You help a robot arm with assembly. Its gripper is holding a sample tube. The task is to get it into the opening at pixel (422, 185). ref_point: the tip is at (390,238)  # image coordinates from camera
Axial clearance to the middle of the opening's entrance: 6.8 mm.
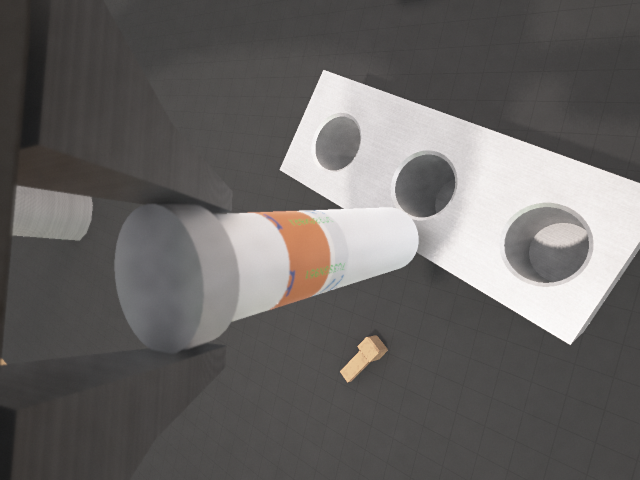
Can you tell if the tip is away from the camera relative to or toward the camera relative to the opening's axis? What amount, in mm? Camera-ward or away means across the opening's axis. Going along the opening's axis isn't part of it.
Away, 2.8 mm
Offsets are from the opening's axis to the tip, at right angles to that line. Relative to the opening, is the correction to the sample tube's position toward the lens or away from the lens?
Toward the lens
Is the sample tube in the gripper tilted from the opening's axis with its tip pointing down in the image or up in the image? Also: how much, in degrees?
Up, 9°
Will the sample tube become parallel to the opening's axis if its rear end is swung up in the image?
Yes
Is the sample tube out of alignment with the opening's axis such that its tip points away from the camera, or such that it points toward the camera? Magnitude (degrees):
Away, 4°
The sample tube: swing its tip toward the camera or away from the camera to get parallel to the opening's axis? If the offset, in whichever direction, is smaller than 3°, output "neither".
Toward
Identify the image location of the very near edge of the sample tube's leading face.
(415,247)
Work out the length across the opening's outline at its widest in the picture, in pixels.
66 px
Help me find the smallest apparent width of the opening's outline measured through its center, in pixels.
58 px
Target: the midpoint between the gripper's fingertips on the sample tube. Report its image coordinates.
(218,277)
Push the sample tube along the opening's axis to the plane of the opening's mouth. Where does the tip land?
(397,240)
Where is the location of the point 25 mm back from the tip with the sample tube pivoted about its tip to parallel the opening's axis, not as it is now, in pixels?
(359,232)
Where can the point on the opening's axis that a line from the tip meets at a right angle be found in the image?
(415,182)
